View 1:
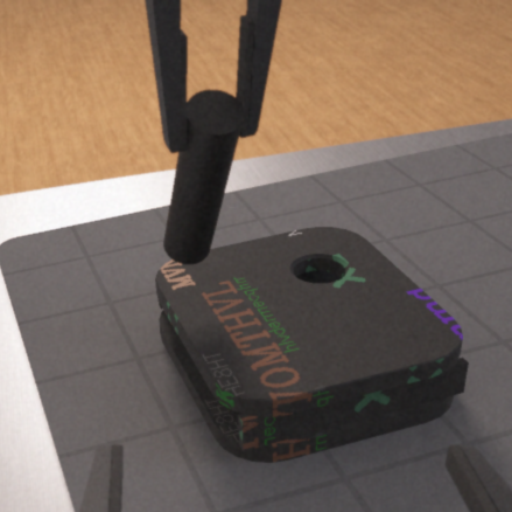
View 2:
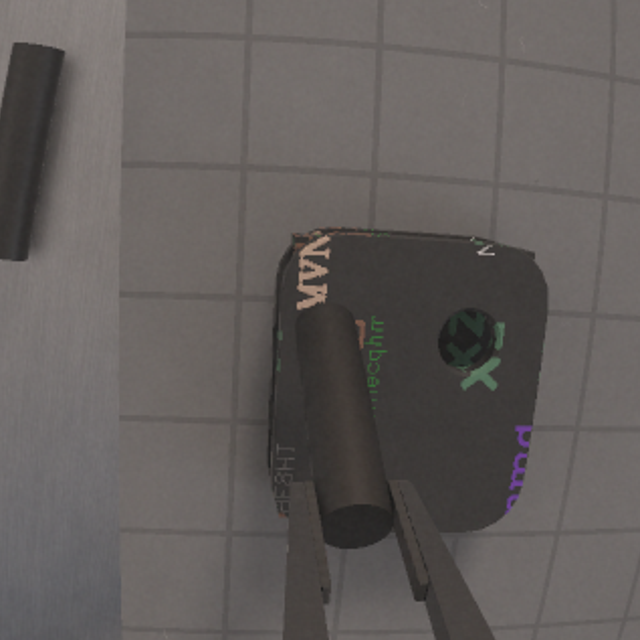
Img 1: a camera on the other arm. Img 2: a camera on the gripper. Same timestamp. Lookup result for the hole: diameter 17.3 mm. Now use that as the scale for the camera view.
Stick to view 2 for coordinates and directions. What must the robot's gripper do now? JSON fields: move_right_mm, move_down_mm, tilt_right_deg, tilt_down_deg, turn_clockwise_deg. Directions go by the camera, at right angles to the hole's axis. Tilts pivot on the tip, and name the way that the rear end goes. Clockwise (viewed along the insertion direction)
{"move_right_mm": 43.0, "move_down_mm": 7.5, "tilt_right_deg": 0, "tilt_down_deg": -29, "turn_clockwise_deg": 0}
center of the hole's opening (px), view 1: [319, 268]
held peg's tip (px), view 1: [187, 244]
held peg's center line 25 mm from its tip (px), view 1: [197, 196]
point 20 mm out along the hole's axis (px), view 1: [321, 213]
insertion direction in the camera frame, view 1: [0.09, 0.82, 0.57]
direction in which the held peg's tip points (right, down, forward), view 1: [-0.07, 0.47, 0.88]
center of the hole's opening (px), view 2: [468, 342]
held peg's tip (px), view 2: [324, 326]
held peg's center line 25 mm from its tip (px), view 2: [336, 398]
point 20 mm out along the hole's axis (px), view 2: [492, 360]
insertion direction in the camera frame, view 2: [-0.01, -0.27, 0.96]
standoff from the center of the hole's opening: 16 mm
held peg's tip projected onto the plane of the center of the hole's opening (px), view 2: [316, 314]
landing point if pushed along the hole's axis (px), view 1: [189, 287]

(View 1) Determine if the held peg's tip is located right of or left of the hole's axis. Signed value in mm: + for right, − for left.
-42

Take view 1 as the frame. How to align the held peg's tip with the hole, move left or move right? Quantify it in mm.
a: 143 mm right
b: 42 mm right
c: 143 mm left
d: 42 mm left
b
